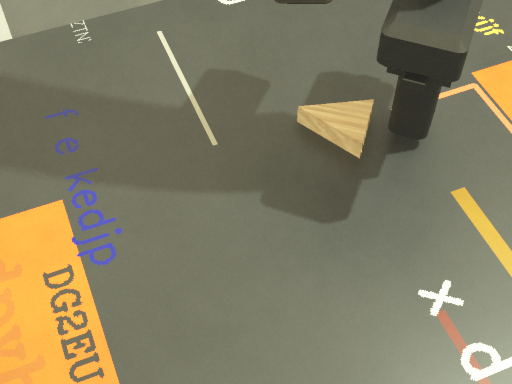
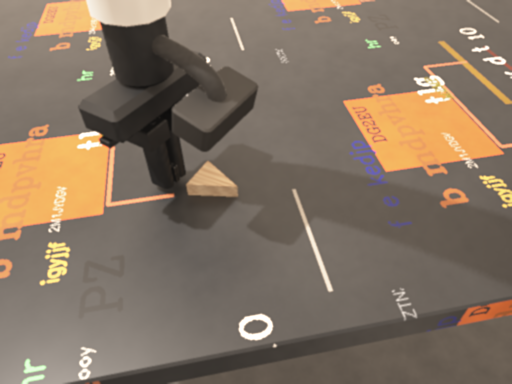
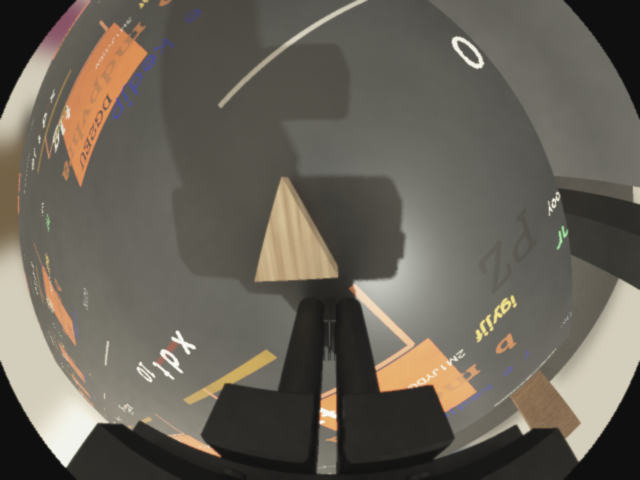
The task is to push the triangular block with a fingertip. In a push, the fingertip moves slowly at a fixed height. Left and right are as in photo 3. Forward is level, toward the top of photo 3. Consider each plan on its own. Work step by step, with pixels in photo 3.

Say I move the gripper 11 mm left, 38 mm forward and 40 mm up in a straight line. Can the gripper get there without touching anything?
Path of the gripper's tip: [329, 317] to [285, 283]
Height above the table: 8 mm to 48 mm
Nothing is in the way.
Answer: Yes

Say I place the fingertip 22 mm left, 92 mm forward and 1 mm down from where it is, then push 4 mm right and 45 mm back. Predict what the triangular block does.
Center of mass: [292, 243]
Path: [279, 114] to [290, 219]
The line of the push goes through the center of mass.
That leaves almost no lever to turn it.
Answer: It slides along with almost no turn.

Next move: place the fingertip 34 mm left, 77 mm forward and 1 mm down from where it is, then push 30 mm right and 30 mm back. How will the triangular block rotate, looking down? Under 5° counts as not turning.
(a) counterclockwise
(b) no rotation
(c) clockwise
Center of mass: [292, 243]
Path: [249, 151] to [321, 221]
Looking along the push, its line passes 16 mm left of the center of mass.
Pushing on the left turns it clockwise.
Answer: c

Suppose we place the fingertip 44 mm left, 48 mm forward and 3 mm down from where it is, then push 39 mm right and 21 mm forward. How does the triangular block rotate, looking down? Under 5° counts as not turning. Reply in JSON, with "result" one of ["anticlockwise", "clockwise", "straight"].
Center of mass: [292, 243]
Path: [234, 217] to [320, 165]
Looking along the push, its line passes 23 mm left of the center of mass.
Pushing on the left turns it clockwise.
Answer: {"result": "clockwise"}

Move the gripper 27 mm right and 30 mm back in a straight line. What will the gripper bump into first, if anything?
Path of the gripper's tip: [329, 317] to [375, 357]
Height above the table: 8 mm to 8 mm
Nothing is in the way.
Answer: Nothing

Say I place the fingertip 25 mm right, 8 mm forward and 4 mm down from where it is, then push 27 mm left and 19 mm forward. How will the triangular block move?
Center of mass: [292, 243]
Path: [380, 298] to [324, 263]
The line of the push goes through the center of mass.
That leaves almost no lever to turn it.
Answer: It slides along with almost no turn.

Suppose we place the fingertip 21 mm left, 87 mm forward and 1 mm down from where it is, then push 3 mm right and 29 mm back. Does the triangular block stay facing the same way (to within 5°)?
Center of mass: [292, 243]
Path: [280, 125] to [287, 194]
The line of the push goes through the center of mass.
That leaves almost no lever to turn it.
Answer: Yes.

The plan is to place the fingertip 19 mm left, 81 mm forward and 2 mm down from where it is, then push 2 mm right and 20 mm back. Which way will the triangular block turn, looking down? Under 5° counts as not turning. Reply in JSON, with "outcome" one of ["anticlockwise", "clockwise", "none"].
Center of mass: [292, 243]
Path: [285, 139] to [290, 187]
Looking along the push, its line passes 2 mm left of the center of mass.
That leaves almost no lever to turn it.
Answer: {"outcome": "none"}
